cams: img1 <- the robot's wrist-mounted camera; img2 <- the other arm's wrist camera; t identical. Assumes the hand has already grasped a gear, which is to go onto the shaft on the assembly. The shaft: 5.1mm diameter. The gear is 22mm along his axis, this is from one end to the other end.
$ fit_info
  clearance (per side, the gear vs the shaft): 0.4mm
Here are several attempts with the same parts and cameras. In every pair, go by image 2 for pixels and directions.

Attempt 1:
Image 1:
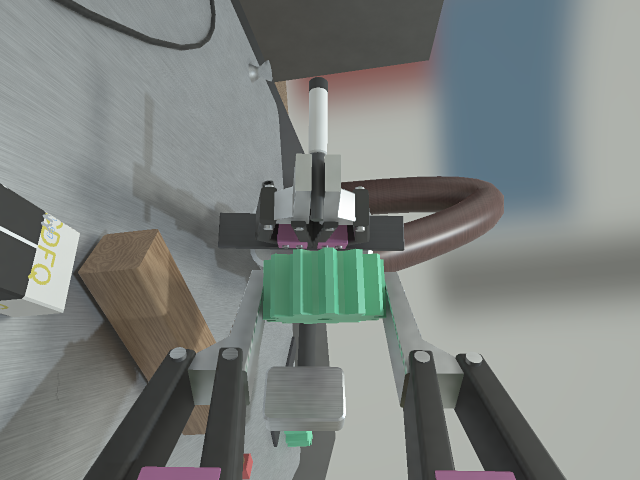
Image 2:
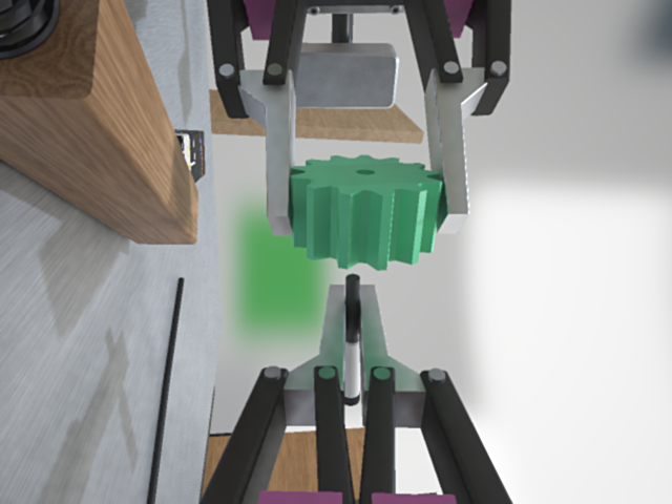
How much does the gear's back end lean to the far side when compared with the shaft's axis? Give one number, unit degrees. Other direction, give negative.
4
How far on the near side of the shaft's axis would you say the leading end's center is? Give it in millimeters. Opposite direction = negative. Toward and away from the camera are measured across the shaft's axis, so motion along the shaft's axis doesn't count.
1
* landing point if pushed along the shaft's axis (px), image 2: [360, 280]

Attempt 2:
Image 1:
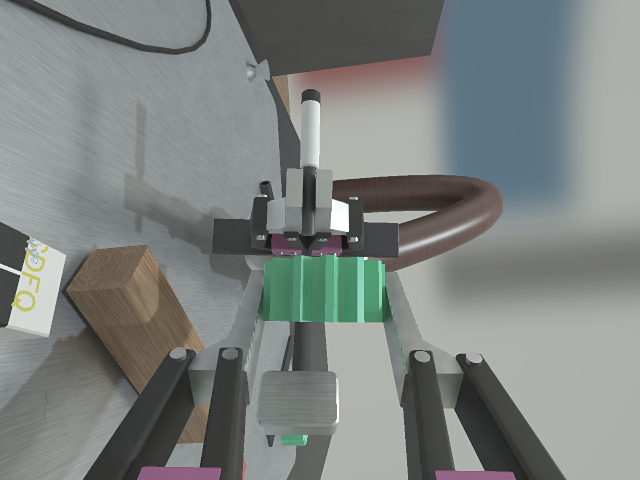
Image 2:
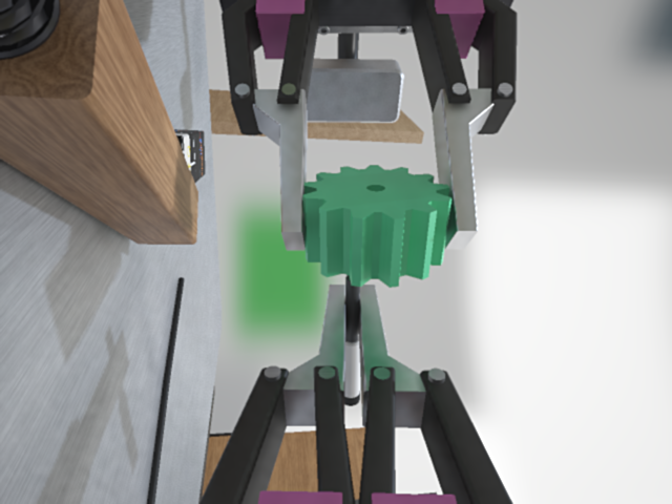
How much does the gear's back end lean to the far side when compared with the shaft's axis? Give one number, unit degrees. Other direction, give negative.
0
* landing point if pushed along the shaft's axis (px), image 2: [371, 277]

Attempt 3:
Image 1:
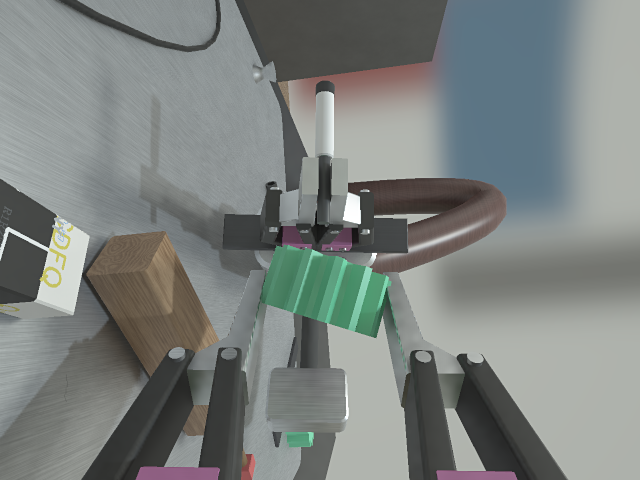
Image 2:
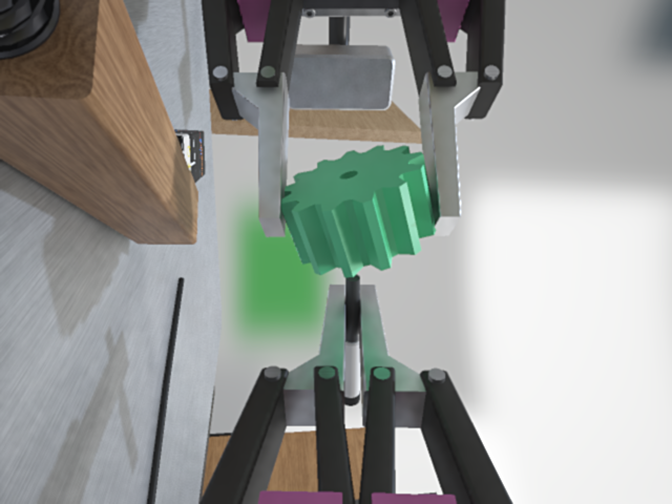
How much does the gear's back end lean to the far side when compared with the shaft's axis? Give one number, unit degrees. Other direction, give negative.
-2
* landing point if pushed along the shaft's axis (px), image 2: [364, 277]

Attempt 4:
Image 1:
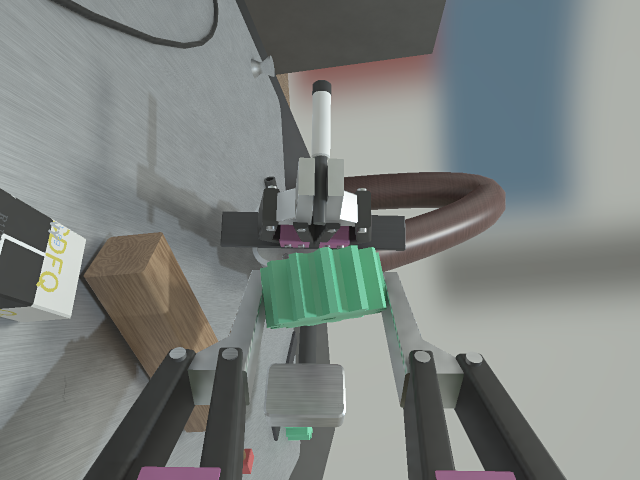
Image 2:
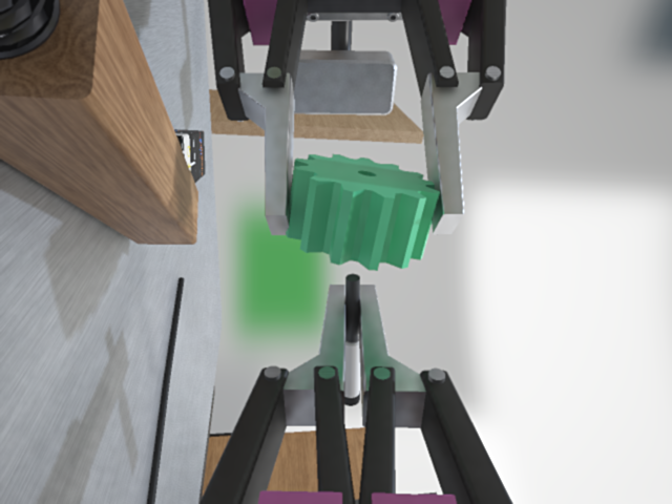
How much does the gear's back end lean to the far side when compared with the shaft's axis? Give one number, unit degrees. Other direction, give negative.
5
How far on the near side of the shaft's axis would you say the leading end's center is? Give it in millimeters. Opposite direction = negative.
0
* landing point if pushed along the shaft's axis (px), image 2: [353, 277]

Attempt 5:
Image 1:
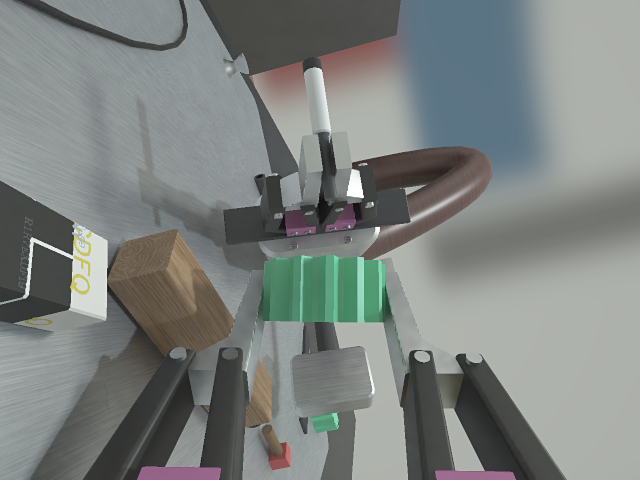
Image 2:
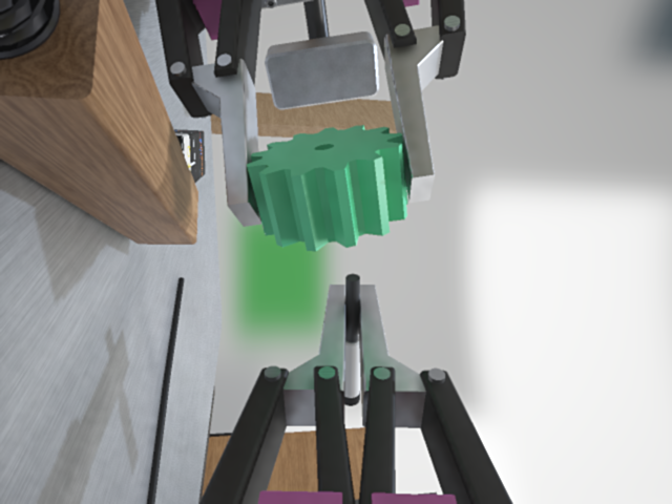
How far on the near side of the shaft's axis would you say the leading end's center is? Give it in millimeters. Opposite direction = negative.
2
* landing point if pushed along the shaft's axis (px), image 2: [335, 280]
